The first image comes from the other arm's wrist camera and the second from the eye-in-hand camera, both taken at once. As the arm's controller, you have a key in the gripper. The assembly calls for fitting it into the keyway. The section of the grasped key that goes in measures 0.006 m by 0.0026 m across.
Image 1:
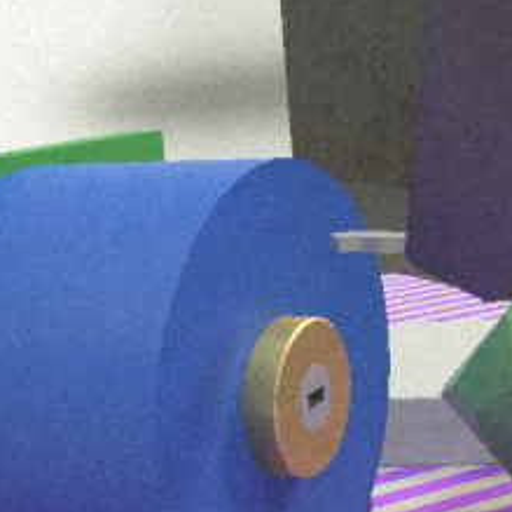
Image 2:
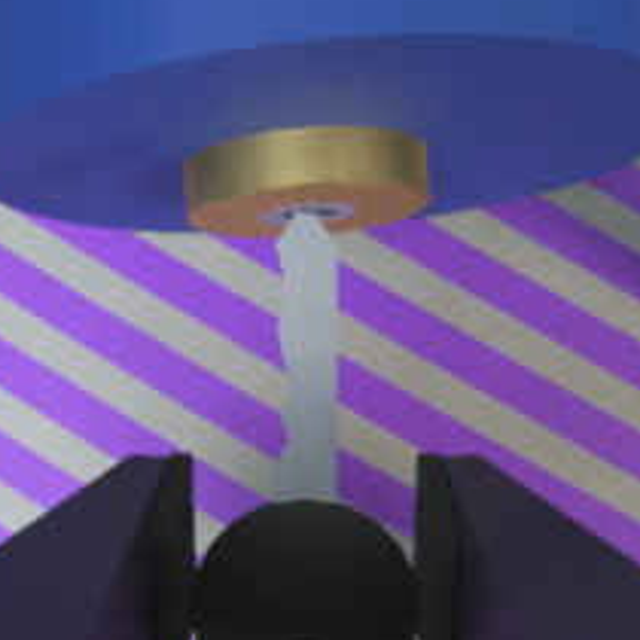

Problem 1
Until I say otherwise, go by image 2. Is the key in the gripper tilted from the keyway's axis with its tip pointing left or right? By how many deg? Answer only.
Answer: right, 5°
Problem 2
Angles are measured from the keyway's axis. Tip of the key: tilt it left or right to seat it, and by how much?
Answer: Left by 5°
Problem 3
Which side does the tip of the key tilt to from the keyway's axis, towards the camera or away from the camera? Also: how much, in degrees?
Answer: 0°
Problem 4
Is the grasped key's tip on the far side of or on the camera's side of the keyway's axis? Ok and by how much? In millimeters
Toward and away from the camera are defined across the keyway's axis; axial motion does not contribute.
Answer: camera's side, 29 mm
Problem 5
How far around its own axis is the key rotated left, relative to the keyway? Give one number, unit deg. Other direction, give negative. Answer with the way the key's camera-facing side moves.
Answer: 0
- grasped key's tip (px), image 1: x=332, y=241
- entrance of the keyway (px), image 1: x=315, y=397
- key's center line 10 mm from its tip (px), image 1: x=382, y=242
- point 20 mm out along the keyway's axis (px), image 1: x=416, y=406
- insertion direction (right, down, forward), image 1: [-0.87, -0.04, 0.49]
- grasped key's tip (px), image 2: x=304, y=216
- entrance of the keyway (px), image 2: x=309, y=213
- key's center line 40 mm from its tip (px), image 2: x=304, y=635
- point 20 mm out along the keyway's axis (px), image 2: x=323, y=379
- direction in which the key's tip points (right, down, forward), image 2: [0.00, -0.97, 0.23]
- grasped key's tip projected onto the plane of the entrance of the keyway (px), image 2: x=299, y=153
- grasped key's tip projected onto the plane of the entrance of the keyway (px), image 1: x=300, y=240
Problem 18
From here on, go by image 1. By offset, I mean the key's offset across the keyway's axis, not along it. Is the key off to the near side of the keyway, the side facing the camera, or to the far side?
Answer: near
